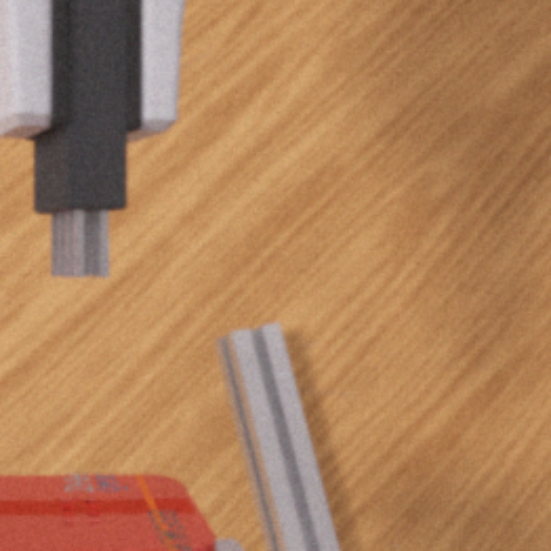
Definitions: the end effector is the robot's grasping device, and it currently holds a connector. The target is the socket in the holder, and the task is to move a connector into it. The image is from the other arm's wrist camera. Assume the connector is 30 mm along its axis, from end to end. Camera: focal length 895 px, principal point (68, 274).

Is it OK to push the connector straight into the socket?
No. Twist the connector 16.2 degrees clockwise, as seen from its back end. Then guide it straight in.

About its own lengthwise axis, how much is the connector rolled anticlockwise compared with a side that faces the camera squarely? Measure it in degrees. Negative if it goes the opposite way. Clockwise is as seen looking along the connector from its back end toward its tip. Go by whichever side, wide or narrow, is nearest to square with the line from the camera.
18.6

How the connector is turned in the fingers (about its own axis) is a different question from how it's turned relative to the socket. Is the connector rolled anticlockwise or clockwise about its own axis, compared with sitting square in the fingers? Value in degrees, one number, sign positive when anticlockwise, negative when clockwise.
0.0
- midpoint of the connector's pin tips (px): (78, 276)
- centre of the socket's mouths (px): (79, 511)
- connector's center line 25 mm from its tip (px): (77, 25)
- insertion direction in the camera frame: [0.00, 1.00, 0.02]
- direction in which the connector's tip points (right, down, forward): [0.00, 1.00, 0.02]
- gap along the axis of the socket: 24 mm
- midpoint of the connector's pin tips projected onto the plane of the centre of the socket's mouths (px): (79, 511)
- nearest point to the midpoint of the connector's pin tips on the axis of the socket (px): (79, 276)
